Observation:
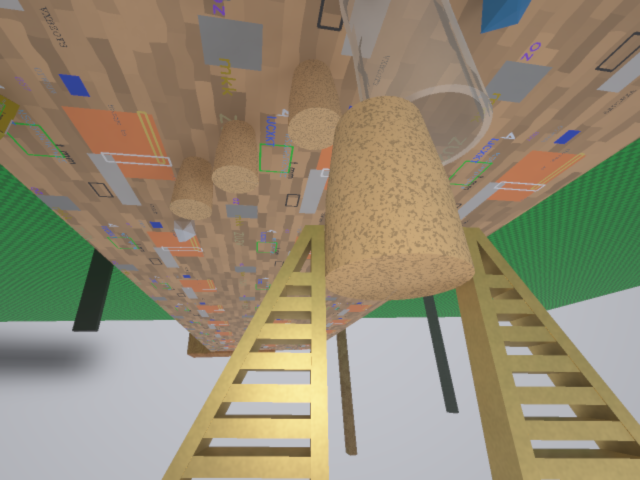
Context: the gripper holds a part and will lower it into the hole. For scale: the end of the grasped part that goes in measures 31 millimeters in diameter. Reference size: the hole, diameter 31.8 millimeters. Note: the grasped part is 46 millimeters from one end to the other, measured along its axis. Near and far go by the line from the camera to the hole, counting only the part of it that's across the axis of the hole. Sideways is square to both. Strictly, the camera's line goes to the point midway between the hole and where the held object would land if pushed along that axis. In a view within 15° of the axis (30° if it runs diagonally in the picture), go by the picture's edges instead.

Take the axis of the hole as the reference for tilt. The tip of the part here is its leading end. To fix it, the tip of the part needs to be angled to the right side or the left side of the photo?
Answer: It needs to be angled to the left side.

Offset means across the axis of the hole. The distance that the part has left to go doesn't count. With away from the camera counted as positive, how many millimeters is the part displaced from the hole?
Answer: -10.9 mm

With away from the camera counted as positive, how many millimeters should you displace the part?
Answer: 10.9 mm

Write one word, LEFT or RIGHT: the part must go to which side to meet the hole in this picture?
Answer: RIGHT

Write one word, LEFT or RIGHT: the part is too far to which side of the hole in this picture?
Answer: LEFT

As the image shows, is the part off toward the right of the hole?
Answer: No
